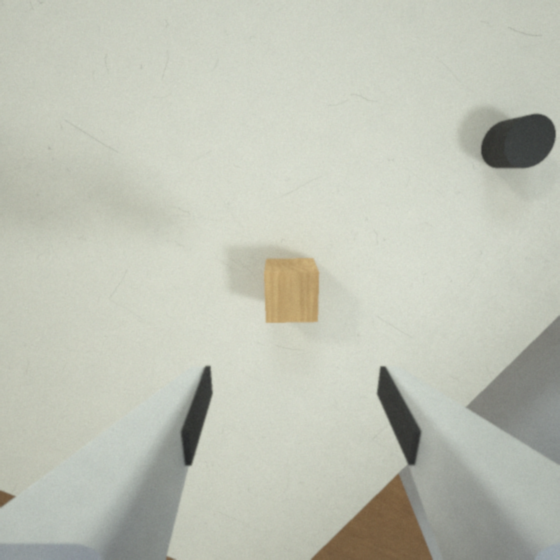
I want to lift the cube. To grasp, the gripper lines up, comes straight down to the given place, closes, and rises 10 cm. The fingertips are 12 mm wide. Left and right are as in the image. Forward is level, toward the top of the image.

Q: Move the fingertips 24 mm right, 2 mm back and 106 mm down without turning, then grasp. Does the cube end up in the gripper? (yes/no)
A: no

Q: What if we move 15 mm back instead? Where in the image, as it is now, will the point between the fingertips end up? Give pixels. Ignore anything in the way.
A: (293, 413)

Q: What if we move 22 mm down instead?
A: (292, 346)

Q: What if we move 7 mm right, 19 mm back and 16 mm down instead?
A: (308, 393)

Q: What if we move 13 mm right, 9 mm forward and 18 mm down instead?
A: (325, 331)

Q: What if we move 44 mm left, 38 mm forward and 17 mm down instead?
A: (171, 261)

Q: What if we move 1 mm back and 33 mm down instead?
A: (291, 337)

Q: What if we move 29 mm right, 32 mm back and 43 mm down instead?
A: (345, 380)

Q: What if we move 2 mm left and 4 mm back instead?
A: (288, 388)
